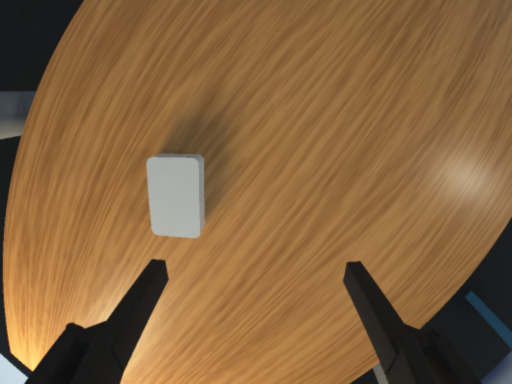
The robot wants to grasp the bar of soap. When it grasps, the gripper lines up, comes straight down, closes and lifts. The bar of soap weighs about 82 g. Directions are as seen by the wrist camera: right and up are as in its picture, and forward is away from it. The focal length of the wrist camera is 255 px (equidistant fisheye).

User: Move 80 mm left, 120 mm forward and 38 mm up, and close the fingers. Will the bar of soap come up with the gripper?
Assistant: Yes.
